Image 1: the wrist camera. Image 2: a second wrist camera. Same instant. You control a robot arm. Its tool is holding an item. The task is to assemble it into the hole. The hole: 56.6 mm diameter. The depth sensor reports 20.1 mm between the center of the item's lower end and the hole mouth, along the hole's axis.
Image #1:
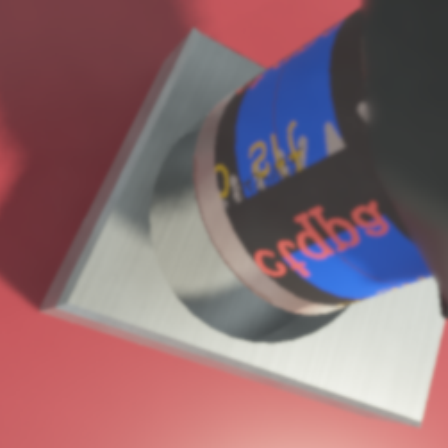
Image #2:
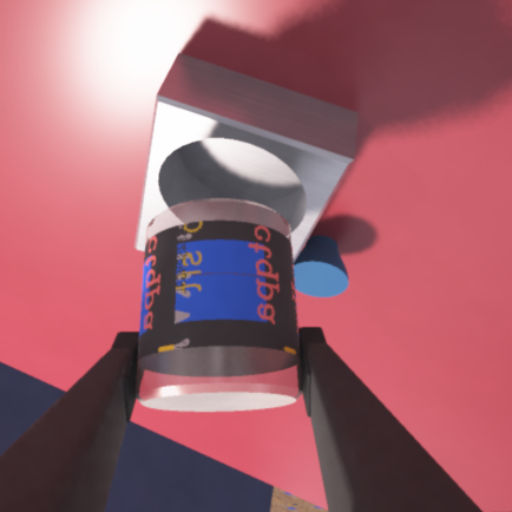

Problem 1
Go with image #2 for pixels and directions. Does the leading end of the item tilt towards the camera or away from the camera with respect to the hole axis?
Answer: Towards

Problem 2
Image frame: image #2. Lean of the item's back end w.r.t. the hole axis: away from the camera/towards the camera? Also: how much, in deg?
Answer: Away, 12°

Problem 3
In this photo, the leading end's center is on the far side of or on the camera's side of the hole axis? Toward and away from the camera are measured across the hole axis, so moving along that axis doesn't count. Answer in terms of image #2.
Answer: Camera's side

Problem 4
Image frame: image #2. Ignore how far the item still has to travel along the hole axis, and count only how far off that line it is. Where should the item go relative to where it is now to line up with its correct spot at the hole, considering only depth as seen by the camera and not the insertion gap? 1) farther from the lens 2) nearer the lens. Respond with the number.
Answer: 1

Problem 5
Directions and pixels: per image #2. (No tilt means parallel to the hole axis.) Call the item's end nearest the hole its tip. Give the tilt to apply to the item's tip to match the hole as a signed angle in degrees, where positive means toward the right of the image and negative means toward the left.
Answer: +15°

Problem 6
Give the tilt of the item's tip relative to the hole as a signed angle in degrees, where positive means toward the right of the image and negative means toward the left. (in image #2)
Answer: -15°
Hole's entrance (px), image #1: (276, 216)
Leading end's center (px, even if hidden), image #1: (291, 197)
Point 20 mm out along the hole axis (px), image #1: (315, 203)
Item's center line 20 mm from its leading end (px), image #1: (360, 163)
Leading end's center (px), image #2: (218, 228)
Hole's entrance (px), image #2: (231, 197)
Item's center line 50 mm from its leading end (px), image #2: (219, 383)
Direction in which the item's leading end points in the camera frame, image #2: [-0.03, -0.89, 0.46]
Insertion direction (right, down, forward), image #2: [0.20, -0.73, 0.65]
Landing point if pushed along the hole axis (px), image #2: (231, 186)
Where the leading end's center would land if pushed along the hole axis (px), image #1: (253, 211)

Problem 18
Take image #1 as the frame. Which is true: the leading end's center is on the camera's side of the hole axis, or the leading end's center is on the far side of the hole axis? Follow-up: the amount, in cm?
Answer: Camera's side, 0.5 cm

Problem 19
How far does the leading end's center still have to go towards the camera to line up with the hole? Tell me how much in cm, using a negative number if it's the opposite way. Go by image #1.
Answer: -0.5

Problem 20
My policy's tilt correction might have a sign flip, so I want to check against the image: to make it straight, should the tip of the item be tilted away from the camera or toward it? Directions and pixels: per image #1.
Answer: The tip should be tilted away from the camera.

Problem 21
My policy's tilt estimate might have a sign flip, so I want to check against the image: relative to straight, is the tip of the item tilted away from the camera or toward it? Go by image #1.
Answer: The tip is tilted toward the camera.
